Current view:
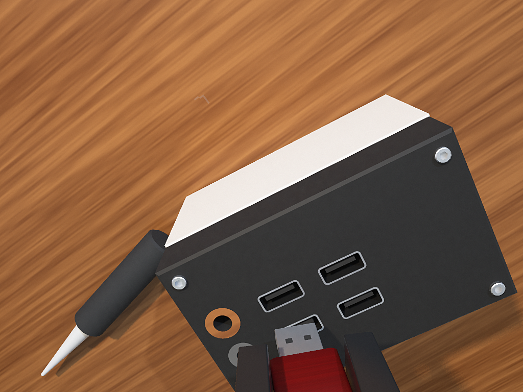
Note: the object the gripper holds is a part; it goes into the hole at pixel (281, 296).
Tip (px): (295,331)
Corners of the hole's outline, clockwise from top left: (258,298), (296,280), (303,294), (266,311)
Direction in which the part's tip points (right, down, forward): [-0.13, -0.43, 0.89]
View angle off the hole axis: 31°
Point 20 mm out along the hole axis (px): (284,336)
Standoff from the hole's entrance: 8.1 mm
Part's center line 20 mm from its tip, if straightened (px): (301,378)
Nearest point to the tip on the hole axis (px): (282,311)
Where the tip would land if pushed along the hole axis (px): (292,315)
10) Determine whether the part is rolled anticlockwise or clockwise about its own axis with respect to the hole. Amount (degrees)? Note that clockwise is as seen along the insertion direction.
Clockwise, 21°
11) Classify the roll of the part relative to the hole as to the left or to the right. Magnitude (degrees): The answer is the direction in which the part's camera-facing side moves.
Right, 21°
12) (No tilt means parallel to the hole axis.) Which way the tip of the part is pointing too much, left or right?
It points too much to the left.
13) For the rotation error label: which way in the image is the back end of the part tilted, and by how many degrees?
Right, 6°
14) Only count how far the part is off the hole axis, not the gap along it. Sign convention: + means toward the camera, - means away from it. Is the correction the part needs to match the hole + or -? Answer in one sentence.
The correction is +.
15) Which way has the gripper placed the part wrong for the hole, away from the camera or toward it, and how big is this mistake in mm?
Away from the camera, 7.2 mm.
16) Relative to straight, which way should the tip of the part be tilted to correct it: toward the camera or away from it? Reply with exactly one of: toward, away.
away
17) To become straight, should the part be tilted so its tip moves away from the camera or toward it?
It should be tilted so its tip moves away from the camera.
